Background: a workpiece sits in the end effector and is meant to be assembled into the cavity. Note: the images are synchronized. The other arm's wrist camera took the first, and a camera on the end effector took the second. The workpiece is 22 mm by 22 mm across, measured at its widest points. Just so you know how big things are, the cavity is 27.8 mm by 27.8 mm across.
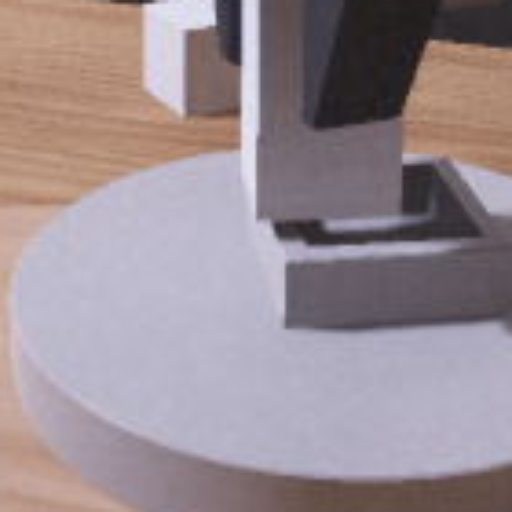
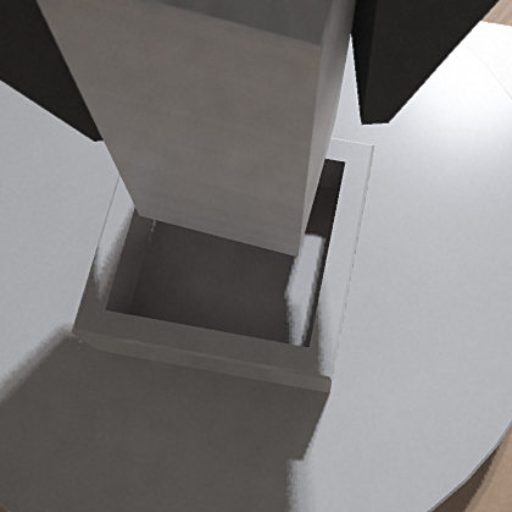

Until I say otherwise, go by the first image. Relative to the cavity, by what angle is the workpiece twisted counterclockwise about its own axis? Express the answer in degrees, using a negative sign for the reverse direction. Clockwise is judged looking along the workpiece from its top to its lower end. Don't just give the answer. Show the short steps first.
Across its lower end, its midline runs from (248, 195) to (385, 191)
Matched to the cavity, that would run from (248, 197) to (384, 189)
So it's rolled about 3° clockwise
Final answer: -3

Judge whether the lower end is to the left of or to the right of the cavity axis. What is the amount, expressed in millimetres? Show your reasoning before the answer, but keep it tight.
Lower end at (317, 193), cavity at (373, 202)
Gap along the axis ≈ 2.2 mm
Pushed straight in, it lands at (317, 206)
Its miss has a component of 56.5 px left
Scale that way ≈ 6.27 px/mm
Offset = 56.5 / 6.27 = 9.0 mm
Final answer: 9.0 mm left

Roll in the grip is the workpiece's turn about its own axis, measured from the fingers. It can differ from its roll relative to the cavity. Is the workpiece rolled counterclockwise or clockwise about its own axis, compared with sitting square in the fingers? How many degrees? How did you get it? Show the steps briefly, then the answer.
Across its lower end, its midline runs from (248, 195) to (385, 191)
Square in the fingers, that would run from (254, 203) to (378, 183)
So it's rolled about 18° clockwise
Final answer: 18° clockwise

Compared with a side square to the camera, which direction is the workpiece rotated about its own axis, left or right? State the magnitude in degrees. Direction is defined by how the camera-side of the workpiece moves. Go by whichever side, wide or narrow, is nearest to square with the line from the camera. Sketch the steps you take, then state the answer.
Across its lower end, its midline runs from (248, 195) to (385, 191)
Square to the camera, that would run from (248, 191) to (387, 195)
So it's rolled about 9° right
Final answer: 9° right

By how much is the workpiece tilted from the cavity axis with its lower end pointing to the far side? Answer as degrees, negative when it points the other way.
-4

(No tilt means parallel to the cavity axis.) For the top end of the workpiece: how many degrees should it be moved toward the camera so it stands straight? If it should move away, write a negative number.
+4°

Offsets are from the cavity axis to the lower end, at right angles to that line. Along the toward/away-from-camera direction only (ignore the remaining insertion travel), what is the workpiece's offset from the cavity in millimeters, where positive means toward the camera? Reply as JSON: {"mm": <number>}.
{"mm": 2.5}

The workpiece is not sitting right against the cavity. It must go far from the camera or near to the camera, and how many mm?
Far from the camera, by 2.5 mm.
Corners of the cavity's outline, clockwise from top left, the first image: (273, 170), (432, 163), (484, 237), (306, 247)
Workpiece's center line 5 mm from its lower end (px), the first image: (318, 163)
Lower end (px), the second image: (241, 165)
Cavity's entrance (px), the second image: (229, 233)
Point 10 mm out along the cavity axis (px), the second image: (219, 202)
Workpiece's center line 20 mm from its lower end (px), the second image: (233, 80)
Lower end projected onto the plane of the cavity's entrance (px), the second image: (243, 173)

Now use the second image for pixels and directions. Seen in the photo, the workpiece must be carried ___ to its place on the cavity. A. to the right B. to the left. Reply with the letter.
B

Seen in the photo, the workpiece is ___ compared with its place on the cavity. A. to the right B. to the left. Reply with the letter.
A

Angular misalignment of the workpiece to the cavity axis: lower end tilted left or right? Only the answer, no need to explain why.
Left

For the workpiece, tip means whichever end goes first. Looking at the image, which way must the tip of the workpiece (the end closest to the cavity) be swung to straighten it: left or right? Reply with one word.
right
